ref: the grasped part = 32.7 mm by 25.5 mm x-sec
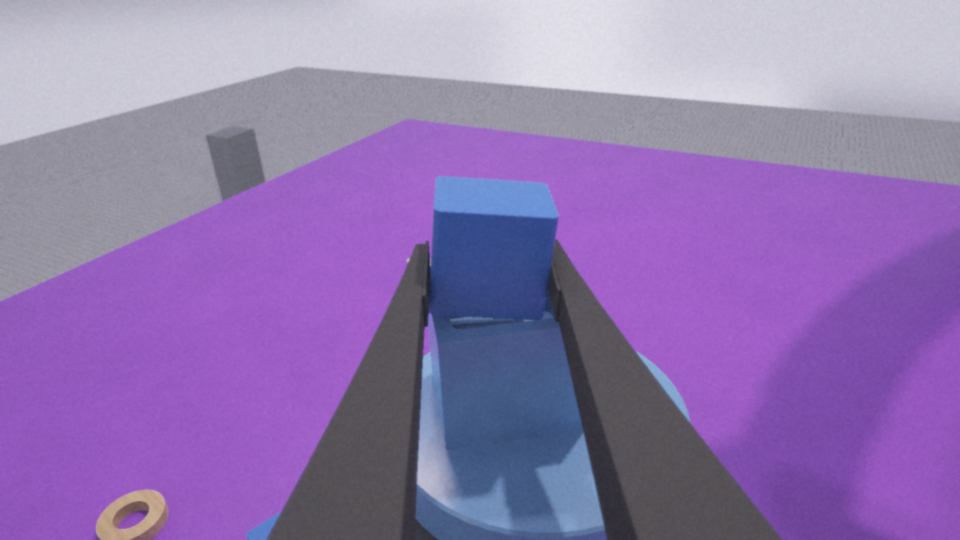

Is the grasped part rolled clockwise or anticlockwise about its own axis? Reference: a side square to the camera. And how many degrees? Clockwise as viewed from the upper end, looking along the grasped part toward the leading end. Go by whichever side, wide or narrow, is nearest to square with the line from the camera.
6 deg anticlockwise
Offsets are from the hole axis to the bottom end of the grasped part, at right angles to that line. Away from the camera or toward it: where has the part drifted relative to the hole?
Toward it
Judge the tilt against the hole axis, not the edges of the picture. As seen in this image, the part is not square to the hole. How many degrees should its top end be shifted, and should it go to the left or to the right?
6 degrees, to the left
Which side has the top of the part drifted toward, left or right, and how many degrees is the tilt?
Right, 6°
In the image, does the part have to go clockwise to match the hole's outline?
No.
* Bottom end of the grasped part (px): x=484, y=294
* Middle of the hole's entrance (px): x=503, y=297
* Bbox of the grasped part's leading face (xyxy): [428, 270, 543, 320]
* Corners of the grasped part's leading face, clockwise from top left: x=431, y=270, x=533, y=276, x=543, y=320, x=428, y=315
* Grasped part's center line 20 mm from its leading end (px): x=490, y=234
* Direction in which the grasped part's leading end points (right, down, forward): [-0.08, 0.87, 0.48]
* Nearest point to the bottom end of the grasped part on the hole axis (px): x=503, y=292
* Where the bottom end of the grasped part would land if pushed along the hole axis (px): x=484, y=300
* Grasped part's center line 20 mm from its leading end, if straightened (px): x=482, y=234
